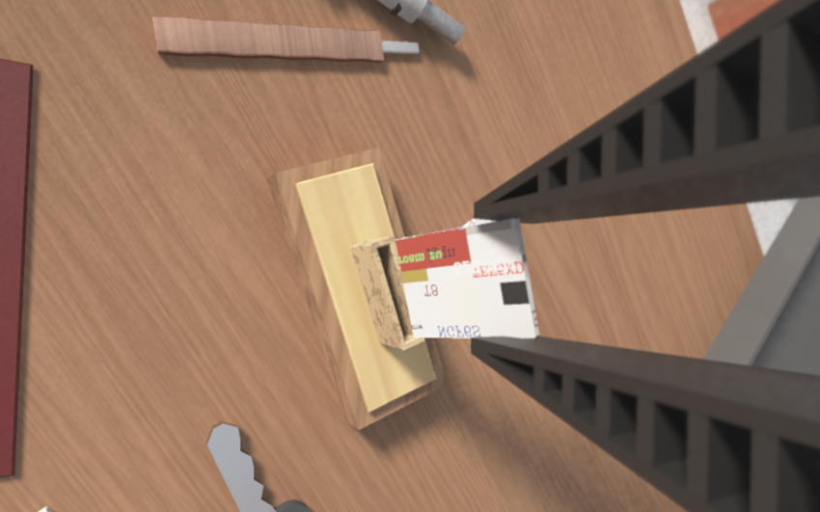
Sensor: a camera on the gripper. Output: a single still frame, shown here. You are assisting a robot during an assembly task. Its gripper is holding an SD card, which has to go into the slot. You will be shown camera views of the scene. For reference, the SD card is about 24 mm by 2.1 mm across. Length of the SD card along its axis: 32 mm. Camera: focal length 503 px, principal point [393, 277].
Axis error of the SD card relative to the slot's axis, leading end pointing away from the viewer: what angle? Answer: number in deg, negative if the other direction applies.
-19

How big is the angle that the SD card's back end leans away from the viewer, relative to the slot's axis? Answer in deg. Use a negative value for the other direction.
19

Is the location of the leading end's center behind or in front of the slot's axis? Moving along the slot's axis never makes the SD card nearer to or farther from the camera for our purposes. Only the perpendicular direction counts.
in front

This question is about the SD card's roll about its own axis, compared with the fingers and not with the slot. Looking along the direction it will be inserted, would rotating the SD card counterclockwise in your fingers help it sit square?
No

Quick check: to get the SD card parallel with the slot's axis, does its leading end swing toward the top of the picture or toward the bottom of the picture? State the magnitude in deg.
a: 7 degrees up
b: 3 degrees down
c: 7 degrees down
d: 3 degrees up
a

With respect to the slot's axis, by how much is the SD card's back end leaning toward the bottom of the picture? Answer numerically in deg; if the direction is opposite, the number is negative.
-7

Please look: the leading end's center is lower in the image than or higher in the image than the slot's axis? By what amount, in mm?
higher, 1.5 mm

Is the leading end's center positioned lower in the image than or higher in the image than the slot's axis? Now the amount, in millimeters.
higher, 1.5 mm

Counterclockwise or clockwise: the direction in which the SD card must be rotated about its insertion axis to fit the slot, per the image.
counterclockwise

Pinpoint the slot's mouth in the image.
[398, 293]

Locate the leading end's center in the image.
[406, 288]

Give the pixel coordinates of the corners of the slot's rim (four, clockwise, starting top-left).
[378, 248], [390, 244], [417, 336], [406, 342]

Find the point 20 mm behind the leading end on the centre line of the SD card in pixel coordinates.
[476, 282]

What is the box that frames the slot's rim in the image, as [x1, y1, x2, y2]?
[378, 244, 417, 342]

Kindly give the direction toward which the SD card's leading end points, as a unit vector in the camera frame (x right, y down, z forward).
[-0.72, 0.08, 0.69]

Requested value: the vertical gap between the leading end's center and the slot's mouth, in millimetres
8.9 mm

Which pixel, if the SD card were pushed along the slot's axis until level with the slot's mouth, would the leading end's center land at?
[390, 287]
